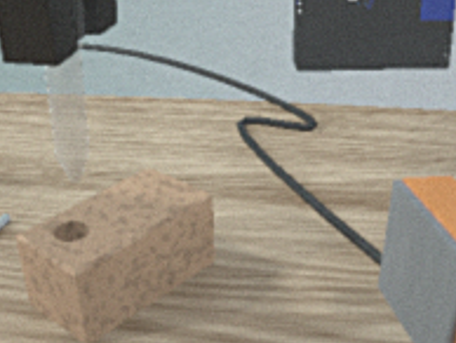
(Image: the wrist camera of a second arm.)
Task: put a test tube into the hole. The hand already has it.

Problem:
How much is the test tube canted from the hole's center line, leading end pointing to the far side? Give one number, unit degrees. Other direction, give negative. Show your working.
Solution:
Leading end at (75, 181)
30 mm back along its center line: (64, 77)
If it were straight, that would be at (62, 79)
The difference has a component of 1.3 px to the far side
At about 1.34 px/mm, that's 1.3 / 1.34 = 1.0 mm
Its rear end leans asin(1.0 / 30) = 2° that way, so its leading end points to the near side
Answer: -2

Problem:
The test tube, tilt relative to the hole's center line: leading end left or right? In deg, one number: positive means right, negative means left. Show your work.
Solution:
Leading end at (75, 181)
30 mm back along its center line: (64, 77)
If it were straight, that would be at (62, 79)
The difference has a component of 2.1 px right
At about 3.85 px/mm, that's 2.1 / 3.85 = 0.5 mm
Its rear end leans asin(0.5 / 30) = 1° that way, so its leading end points left
Answer: -1

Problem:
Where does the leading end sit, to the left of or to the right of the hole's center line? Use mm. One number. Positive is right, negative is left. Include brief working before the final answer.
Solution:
Leading end at (75, 181), hole at (71, 231)
Gap along the axis ≈ 14.8 mm
Pushed straight in, it lands at (82, 226)
Its miss has a component of 11.3 px right
Scale that way ≈ 3.48 px/mm
Offset = 11.3 / 3.48 = 3.2 mm
Answer: 3.2

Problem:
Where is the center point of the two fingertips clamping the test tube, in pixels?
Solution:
(63, 41)

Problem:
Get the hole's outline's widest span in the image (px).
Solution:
37 px

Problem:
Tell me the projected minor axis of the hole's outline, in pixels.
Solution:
20 px

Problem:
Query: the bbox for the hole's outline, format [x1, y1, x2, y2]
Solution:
[53, 221, 89, 241]

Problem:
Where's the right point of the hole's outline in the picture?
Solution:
(89, 228)

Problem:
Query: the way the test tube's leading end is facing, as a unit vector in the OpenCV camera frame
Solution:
[0.00, 0.91, 0.42]
